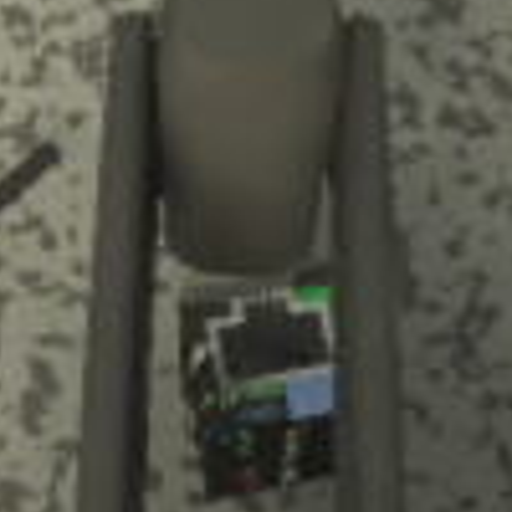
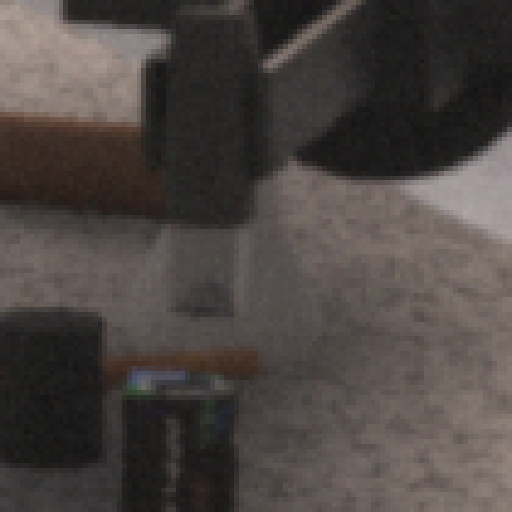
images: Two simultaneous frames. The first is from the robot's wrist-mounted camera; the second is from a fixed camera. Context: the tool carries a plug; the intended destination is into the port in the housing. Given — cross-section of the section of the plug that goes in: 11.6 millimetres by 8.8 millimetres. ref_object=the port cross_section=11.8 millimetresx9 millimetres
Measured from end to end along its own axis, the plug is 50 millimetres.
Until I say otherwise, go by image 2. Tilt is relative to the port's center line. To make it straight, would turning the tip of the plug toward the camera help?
No
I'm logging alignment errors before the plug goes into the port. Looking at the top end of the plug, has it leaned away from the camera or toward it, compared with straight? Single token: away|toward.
away
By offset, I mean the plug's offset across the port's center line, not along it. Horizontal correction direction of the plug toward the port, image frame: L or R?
L
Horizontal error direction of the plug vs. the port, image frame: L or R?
R
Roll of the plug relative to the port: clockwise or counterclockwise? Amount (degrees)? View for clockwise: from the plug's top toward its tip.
Clockwise, 12.9°
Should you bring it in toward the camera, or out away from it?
Out away from it
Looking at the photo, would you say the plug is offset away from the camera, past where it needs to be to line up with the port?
No
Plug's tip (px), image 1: (234, 274)
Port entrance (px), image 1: (274, 345)
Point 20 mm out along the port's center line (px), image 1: (283, 267)
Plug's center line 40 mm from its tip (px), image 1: (249, 71)
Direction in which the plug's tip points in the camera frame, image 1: [-0.08, 0.44, 0.89]
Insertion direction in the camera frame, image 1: [-0.08, 0.47, 0.88]
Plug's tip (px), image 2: (206, 310)
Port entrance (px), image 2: (182, 385)
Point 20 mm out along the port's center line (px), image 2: (184, 269)
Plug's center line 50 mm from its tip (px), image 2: (213, 11)
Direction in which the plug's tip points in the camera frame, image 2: [-0.05, 0.97, 0.22]
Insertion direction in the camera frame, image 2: [-0.05, 0.97, 0.25]
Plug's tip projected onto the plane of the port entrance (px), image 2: (205, 390)
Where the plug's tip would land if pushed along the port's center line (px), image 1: (232, 327)
